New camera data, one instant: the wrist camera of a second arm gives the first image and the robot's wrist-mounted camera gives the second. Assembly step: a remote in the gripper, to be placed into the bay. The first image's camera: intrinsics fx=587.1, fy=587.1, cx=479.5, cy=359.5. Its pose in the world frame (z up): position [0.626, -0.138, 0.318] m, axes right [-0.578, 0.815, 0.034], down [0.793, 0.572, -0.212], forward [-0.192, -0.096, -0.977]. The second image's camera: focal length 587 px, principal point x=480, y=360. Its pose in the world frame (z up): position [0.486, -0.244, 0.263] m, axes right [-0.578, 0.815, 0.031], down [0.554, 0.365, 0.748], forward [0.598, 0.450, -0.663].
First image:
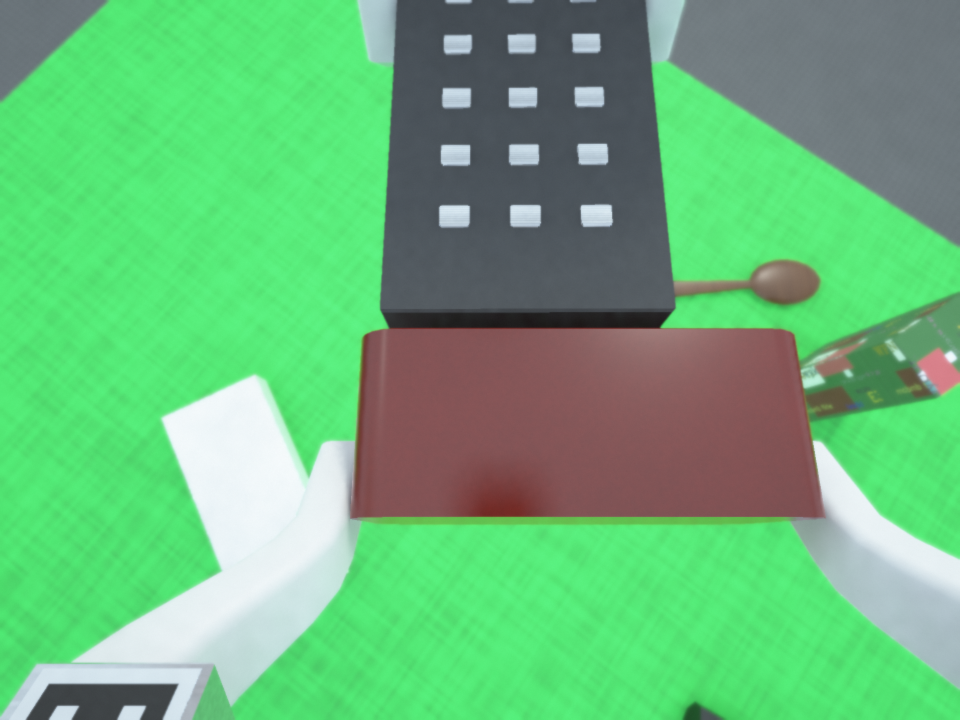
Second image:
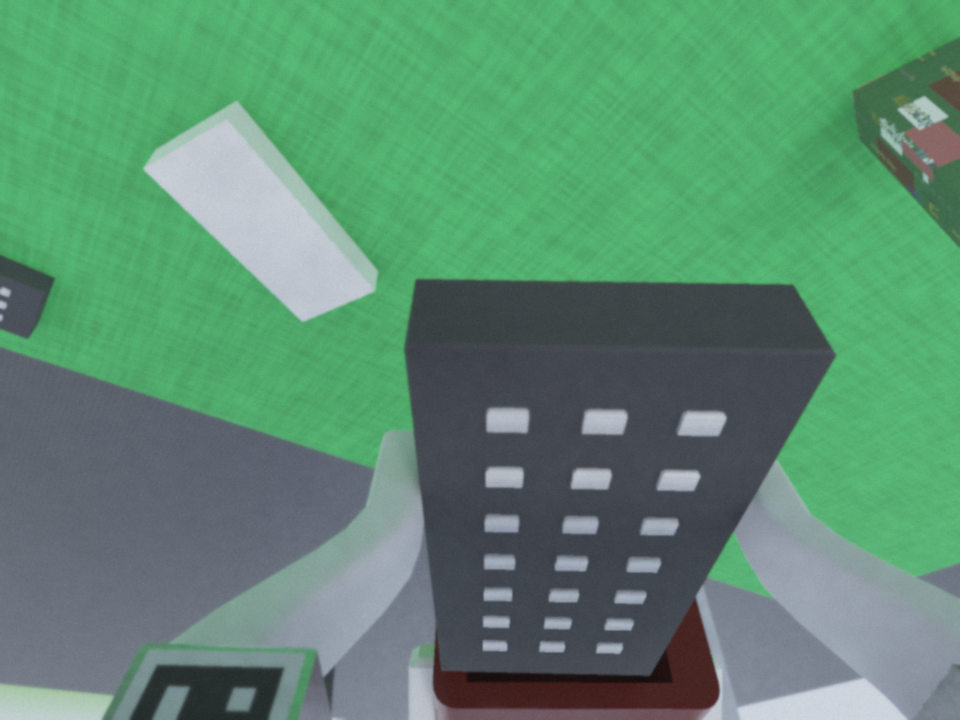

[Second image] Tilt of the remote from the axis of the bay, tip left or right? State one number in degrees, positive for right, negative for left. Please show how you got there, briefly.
Tip at x=543, y=644
50 mm back along its center line: x=565, y=535
If it were straight, that would be at x=564, y=533
The difference has a component of 1.9 px right
At about 5.76 px/mm, that's 1.9 / 5.76 = 0.3 mm
Its back end leans asin(0.3 / 50) = 0° that way
Answer: 0
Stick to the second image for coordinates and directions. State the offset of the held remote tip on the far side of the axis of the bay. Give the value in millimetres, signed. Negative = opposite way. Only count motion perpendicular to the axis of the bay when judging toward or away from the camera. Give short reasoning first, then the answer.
The second image: tip at x=543, y=644, bay at x=566, y=651
The first image: tip at x=524, y=325, bay at x=561, y=353
Let g be the gap along the axis, d the offset away from the second image's camera, and s the offset to the right in the second image
s ≈ -5.7 mm
In the second image it looks -0.3 mm out along the axis: 0.37 g + 0.93 d + 0.04 s = -0.3
In the first image it looks 5.2 mm out along the axis: 0.95 g - 0.3 d + 0.05 s = 5.2
Solving: g = 5.1 mm, d = -2.1 mm
Answer: -2.1
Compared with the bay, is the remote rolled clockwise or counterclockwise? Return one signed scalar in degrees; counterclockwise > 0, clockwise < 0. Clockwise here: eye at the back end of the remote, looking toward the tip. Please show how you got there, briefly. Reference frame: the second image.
Across its tip, its midline runs from x=445, y=642 to x=642, y=646
Matched to the bay, that would run from x=445, y=643 to x=642, y=644
So it's rolled about 1° clockwise
Answer: -1
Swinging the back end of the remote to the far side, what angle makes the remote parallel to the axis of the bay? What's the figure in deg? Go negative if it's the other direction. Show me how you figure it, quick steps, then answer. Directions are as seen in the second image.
If it were straight, the remote would be seen about 22° from end-on
It's seen about 21° from end-on
Its back end leans 22 - 21 = 1° to the near side, so its tip points to the far side
Answer: 1
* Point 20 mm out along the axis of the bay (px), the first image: x=556, y=247
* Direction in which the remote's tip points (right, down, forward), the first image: [0.00, 0.96, -0.29]
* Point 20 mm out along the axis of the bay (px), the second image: x=576, y=616
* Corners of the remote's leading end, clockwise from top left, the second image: x=446, y=616, x=637, y=620, x=647, y=673, x=443, y=669
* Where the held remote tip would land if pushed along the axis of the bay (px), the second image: x=542, y=652
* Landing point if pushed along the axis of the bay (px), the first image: x=525, y=353
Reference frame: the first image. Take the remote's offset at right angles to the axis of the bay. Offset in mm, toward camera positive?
0.9 mm
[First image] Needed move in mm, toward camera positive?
-0.9 mm
